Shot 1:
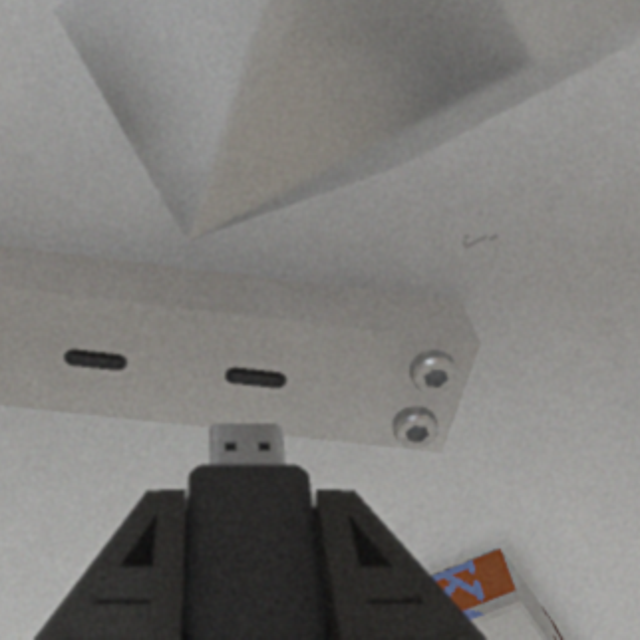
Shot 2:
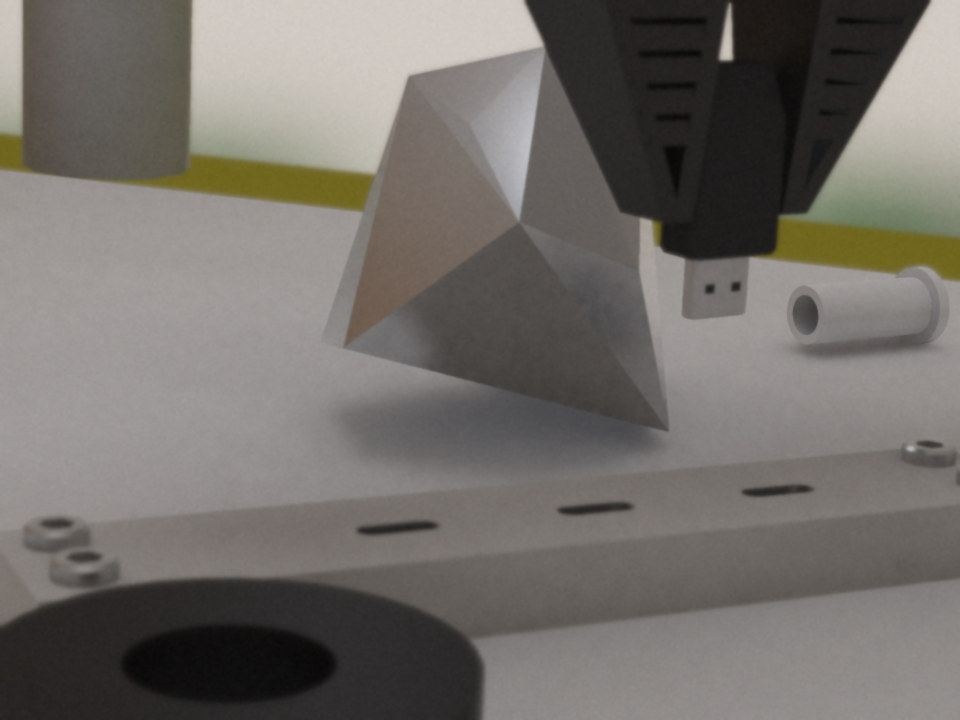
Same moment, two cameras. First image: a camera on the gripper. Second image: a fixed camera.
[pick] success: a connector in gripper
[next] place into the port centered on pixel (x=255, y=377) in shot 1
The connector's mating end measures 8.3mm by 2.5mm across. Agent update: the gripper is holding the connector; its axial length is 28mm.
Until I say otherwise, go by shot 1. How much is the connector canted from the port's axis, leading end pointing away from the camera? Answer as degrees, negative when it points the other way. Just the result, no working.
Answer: 0

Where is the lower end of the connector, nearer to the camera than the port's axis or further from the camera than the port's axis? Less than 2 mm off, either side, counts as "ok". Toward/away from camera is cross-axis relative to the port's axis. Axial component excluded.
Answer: nearer

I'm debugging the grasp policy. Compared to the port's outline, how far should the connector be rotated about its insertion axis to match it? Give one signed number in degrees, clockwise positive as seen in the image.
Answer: 8°

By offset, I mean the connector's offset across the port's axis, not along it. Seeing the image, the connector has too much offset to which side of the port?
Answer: The left

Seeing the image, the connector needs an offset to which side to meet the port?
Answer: The right
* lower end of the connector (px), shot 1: (245, 429)
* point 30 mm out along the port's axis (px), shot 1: (271, 604)
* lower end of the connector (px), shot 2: (713, 315)
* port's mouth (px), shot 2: (777, 490)
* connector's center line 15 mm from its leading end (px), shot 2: (723, 180)
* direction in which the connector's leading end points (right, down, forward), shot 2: [-0.04, 0.97, 0.23]
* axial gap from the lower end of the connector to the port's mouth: 18 mm
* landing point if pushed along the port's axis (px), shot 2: (702, 469)
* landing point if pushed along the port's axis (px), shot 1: (240, 320)

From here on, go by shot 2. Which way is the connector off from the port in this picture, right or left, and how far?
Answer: Left, 8 mm
